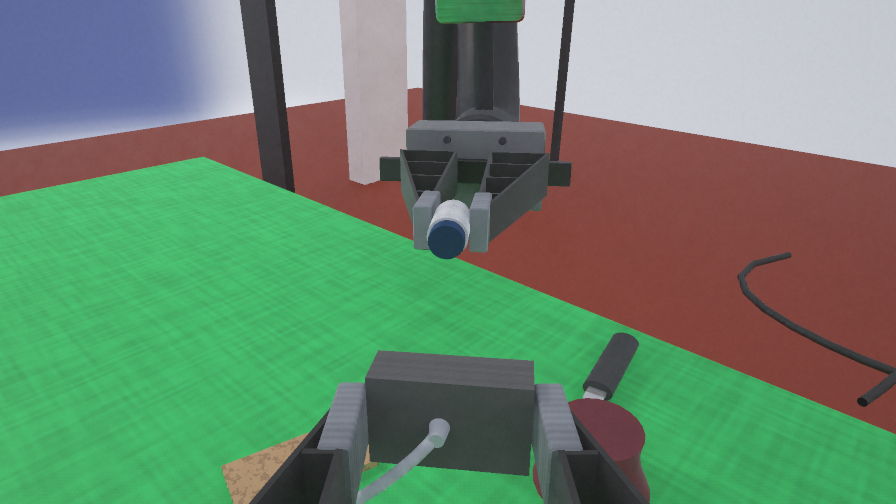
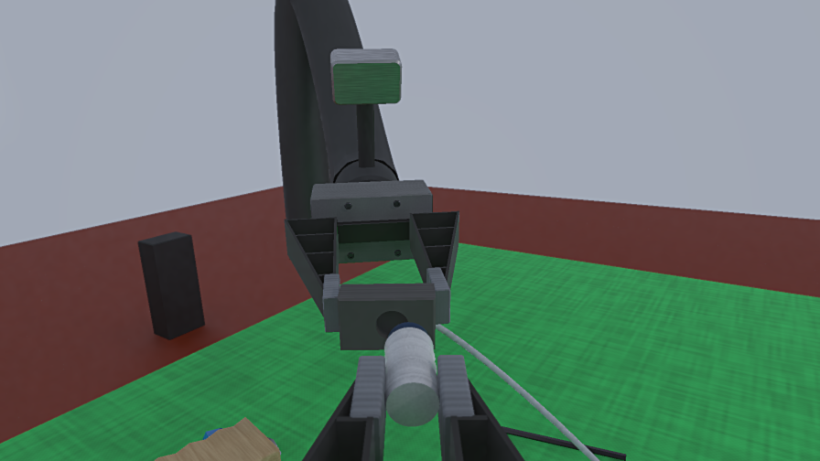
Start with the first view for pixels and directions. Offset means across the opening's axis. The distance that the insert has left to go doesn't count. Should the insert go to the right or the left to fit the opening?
It should go to the right.

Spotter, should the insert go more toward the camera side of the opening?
No

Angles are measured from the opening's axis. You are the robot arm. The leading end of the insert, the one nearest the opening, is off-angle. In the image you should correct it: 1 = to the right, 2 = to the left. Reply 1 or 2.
2

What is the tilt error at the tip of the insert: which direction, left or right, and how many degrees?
Right, 2°

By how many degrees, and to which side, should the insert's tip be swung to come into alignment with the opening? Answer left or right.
2 degrees, left
